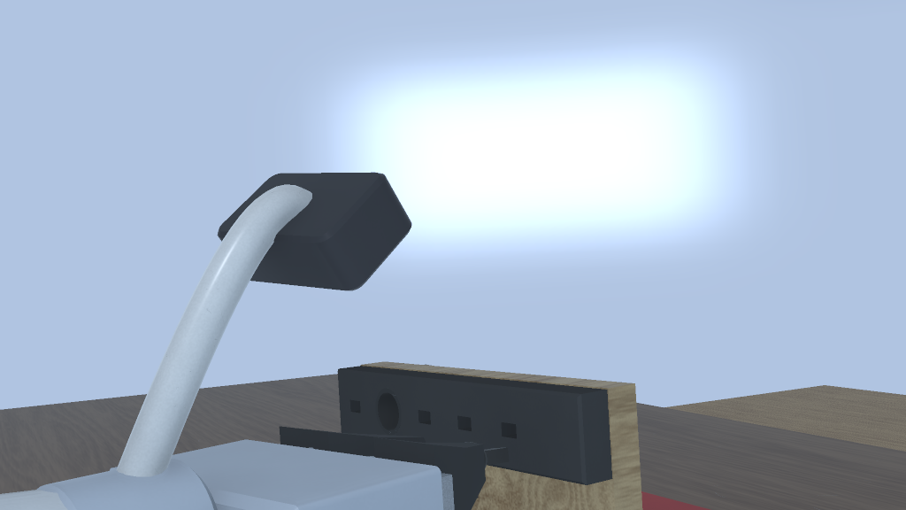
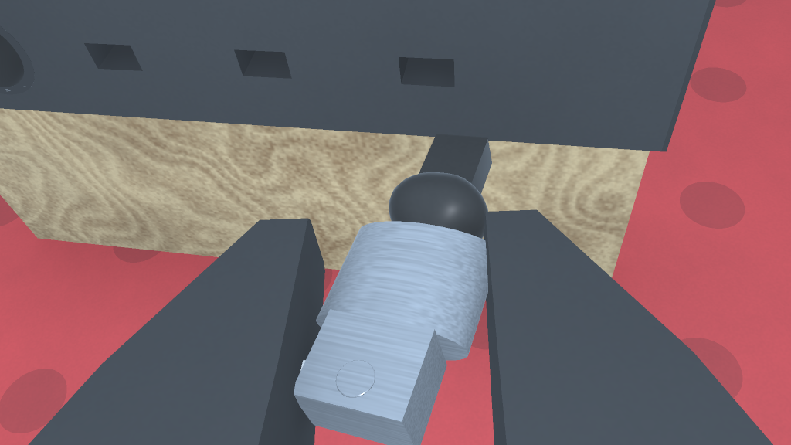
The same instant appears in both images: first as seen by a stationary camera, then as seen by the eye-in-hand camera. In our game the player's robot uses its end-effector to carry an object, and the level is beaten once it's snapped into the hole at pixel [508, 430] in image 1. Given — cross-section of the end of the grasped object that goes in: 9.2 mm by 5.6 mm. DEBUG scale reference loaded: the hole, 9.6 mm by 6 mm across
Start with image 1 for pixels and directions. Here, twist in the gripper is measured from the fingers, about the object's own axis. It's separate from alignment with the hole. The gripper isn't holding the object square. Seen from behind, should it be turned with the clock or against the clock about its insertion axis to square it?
It should be turned with the clock.
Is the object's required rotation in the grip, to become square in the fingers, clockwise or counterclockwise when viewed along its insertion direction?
Clockwise
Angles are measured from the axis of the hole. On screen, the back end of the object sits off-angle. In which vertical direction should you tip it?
Down
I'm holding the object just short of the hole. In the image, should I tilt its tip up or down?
Up
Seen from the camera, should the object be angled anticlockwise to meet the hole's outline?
No
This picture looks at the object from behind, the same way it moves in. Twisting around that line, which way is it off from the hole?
Counterclockwise.
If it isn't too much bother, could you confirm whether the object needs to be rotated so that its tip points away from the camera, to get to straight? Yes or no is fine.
Yes
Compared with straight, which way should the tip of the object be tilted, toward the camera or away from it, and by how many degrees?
Away from the camera, 8.7°
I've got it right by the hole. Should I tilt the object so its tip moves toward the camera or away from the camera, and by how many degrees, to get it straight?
Tip away from the camera, 8.7°
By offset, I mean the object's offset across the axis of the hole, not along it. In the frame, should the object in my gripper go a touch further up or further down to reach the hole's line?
up
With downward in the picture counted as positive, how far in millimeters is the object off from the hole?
+9 mm
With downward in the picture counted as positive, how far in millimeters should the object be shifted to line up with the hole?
-9 mm
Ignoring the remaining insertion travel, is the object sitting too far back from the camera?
No.
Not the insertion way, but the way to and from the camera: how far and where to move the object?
6 mm farther from the camera
